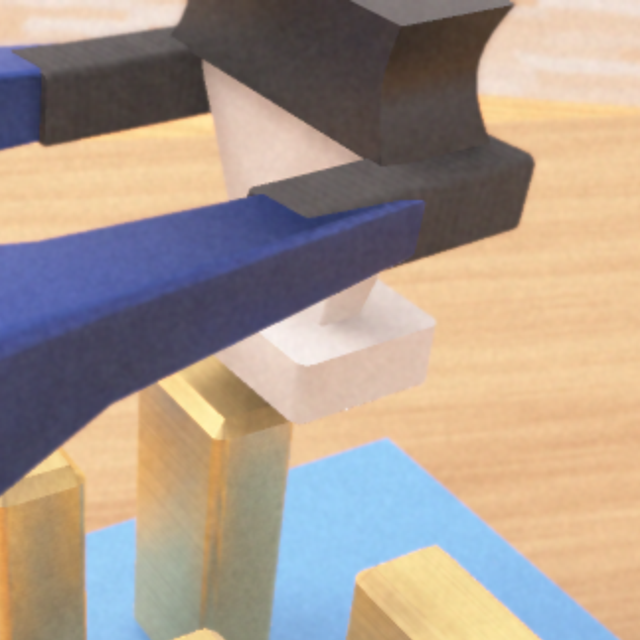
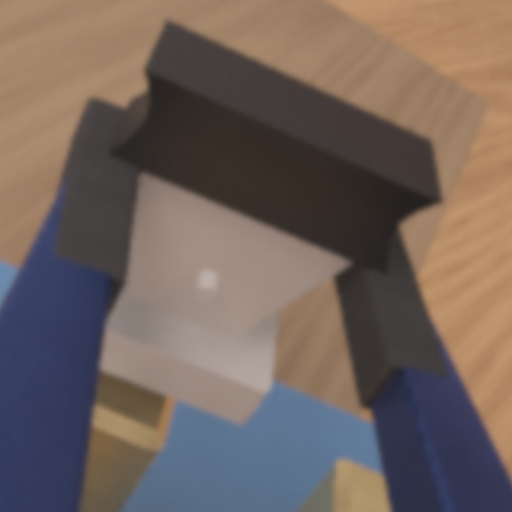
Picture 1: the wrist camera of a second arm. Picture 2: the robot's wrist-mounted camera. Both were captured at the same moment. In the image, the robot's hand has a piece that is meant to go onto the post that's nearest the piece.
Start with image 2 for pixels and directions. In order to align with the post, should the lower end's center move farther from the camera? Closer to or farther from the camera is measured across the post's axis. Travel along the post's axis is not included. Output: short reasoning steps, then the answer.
Image 2: lower end at (166,337), post at (108,383)
Image 1: lower end at (292,346), post at (216,375)
Let g be the gap along the axis, d the offset away from image 2's camera, and s the offset to the right in image 2
s ≈ 4.2 mm
In image 2 it looks 10.0 mm out along the axis: 0.64 g + 0.77 d - 0.02 s = 10.0
In image 1 it looks 9.7 mm across the axis (right is positive): 0.91 d + 0.41 s = 9.7
Solving: g = 5.2 mm, d = 8.8 mm
=> No
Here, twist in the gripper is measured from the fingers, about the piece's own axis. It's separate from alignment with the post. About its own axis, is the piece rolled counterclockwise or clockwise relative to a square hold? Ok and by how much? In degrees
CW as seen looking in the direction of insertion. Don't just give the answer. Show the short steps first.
Across its lower end, its midline runs from (76,301) to (253,373)
Square in the fingers, that would run from (73,311) to (253,362)
So it's rolled about 8° clockwise
=> 8° clockwise
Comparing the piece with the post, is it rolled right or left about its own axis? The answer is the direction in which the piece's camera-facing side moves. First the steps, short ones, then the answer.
Across its lower end, its midline runs from (76,301) to (253,373)
Matched to the post, that would run from (77,299) to (252,375)
So it's rolled about 2° right
=> Right
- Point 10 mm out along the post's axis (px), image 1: (220,308)
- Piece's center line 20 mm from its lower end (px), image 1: (307,202)
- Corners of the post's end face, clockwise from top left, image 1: (153,349), (208,335), (281,402), (224,418)
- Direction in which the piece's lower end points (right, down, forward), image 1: [-0.04, 0.76, 0.65]
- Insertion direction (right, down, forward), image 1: [-0.04, 0.76, 0.65]
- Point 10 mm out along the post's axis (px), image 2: (131,342)
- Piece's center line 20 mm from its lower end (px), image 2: (215,253)
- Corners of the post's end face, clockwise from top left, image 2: (62,338), (170,385), (157,431), (42,382)
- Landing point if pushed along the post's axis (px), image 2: (154,358)
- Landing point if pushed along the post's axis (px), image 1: (288,381)
